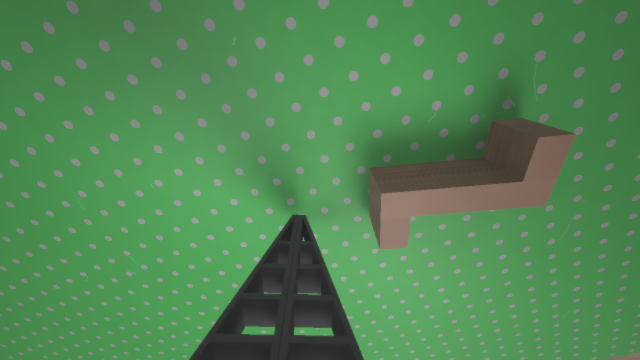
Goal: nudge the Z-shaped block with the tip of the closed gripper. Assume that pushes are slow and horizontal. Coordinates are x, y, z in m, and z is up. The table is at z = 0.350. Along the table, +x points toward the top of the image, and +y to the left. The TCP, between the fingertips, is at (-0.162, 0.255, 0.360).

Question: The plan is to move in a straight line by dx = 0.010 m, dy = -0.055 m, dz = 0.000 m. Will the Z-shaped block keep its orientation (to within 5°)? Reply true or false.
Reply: false
